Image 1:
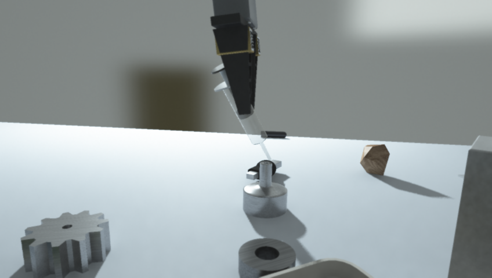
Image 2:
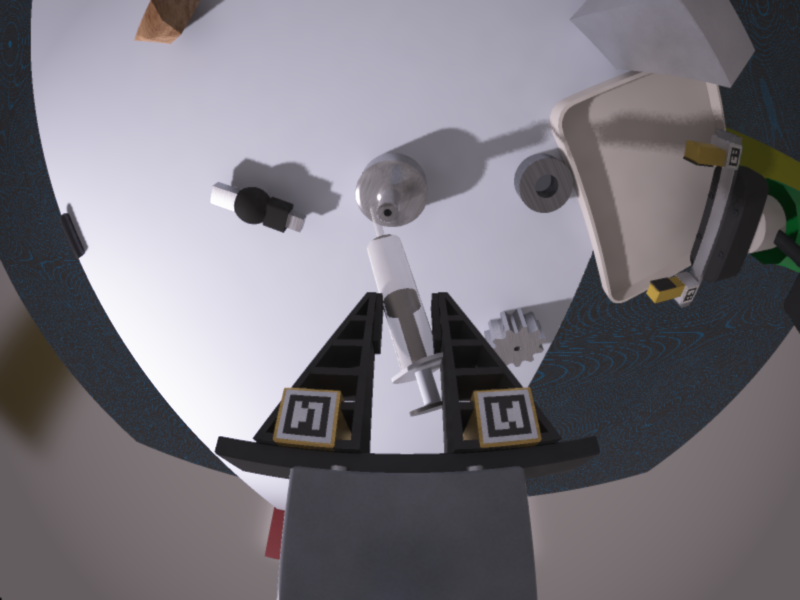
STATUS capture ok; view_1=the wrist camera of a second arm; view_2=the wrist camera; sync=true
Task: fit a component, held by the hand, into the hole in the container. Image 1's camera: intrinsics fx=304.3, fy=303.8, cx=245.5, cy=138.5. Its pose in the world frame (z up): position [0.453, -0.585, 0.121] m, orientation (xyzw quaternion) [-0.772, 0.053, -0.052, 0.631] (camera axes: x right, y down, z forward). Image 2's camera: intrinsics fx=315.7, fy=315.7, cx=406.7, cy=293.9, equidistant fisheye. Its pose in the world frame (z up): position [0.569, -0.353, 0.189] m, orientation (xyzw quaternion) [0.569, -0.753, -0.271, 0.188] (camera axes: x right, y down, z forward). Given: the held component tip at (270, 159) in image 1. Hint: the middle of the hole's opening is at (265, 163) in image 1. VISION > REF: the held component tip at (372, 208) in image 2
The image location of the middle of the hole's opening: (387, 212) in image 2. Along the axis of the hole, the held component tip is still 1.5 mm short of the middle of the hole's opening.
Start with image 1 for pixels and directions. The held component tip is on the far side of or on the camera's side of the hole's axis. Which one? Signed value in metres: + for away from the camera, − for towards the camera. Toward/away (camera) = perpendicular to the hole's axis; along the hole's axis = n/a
0.0069
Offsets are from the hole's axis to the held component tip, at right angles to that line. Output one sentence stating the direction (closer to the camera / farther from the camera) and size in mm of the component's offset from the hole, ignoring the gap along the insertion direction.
The component is 6.9 mm farther from the camera.
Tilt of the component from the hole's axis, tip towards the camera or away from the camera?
away
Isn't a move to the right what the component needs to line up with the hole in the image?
No
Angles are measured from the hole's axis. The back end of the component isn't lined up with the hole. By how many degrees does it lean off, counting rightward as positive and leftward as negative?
-25°
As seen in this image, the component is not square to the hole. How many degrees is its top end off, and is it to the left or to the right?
25 degrees, to the left
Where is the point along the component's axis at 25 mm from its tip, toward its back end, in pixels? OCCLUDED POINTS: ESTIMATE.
(258, 138)
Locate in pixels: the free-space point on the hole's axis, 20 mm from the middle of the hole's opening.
(266, 141)
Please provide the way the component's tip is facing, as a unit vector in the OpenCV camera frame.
[0.44, 0.80, 0.41]
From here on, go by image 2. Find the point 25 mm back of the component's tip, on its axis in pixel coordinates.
(385, 248)
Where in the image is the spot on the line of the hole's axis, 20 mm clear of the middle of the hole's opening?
(384, 230)
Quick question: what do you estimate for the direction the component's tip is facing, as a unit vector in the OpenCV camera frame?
[-0.28, -0.86, 0.42]
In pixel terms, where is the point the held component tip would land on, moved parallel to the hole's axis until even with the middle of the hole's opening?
(373, 206)
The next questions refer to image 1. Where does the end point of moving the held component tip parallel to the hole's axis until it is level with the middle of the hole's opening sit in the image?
(269, 161)
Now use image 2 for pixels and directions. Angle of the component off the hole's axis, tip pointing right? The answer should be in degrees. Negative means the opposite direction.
-23
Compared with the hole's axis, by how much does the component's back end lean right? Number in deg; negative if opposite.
23
